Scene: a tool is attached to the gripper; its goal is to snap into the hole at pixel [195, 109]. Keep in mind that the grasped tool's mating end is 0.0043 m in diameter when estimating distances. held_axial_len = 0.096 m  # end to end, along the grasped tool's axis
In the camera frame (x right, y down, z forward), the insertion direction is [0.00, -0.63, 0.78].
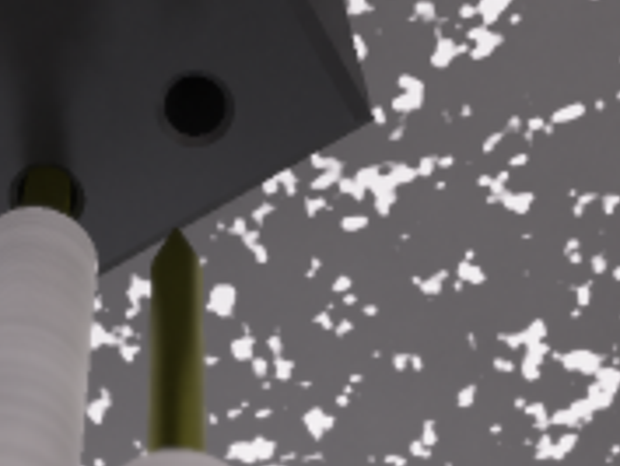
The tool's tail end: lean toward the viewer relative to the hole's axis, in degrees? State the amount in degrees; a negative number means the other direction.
-3
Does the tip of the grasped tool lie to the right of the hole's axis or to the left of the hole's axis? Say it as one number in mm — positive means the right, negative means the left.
-1.8
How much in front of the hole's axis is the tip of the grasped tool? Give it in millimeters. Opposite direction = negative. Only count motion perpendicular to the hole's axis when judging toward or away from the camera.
-6.5
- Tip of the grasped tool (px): (176, 230)
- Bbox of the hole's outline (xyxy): [163, 78, 226, 139]
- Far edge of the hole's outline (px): (195, 139)
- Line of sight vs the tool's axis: 29°
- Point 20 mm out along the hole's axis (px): (197, 208)
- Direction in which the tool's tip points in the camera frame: [0.00, -0.67, 0.74]
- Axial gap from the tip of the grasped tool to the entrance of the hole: 10.5 mm
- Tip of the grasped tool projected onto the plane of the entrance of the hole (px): (176, 178)
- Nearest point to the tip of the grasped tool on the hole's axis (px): (196, 158)
